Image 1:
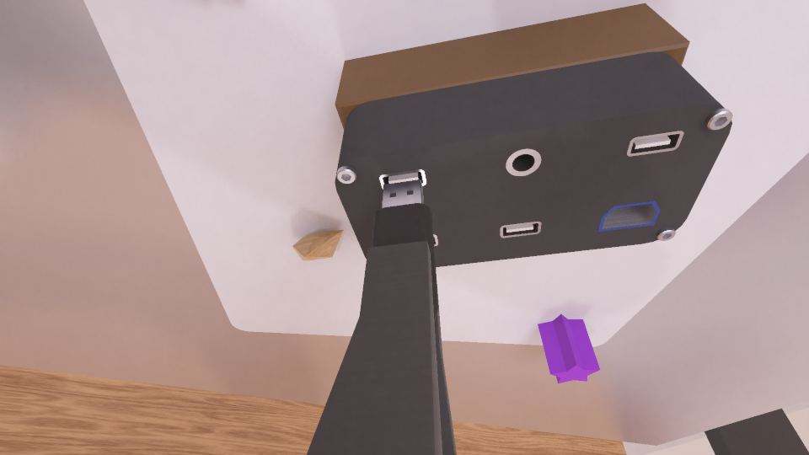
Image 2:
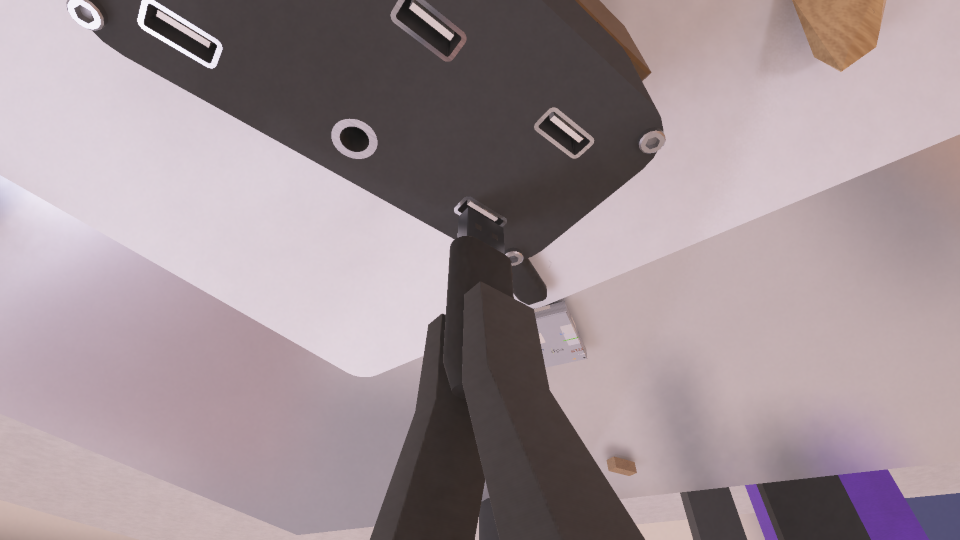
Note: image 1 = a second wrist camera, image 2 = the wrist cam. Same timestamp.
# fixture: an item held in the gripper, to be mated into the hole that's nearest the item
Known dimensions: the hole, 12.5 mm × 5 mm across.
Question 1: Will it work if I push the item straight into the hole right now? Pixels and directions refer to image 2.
Yes. It's lined up and straight, so push it straight in.

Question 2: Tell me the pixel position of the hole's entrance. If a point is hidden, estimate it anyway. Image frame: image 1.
(403, 180)

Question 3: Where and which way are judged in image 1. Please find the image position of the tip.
(403, 186)

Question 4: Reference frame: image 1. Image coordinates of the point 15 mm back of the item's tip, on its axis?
(403, 221)

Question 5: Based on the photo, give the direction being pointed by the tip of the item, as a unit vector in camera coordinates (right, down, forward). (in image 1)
[0.00, -0.74, 0.68]

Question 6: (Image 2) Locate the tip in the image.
(481, 222)

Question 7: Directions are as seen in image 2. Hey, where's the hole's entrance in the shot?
(480, 215)

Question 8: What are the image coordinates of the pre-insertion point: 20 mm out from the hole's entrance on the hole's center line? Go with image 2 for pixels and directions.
(481, 269)

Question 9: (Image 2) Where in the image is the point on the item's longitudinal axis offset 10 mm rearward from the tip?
(481, 248)

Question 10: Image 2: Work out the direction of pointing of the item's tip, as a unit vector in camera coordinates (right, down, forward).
[0.00, -0.74, 0.68]

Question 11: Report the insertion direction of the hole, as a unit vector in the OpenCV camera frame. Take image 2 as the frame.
[-0.01, -0.73, 0.68]

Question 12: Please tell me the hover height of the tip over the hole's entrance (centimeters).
0.29

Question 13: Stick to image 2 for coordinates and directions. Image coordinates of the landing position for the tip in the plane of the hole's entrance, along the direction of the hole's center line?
(481, 215)

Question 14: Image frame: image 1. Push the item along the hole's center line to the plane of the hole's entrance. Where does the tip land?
(403, 180)
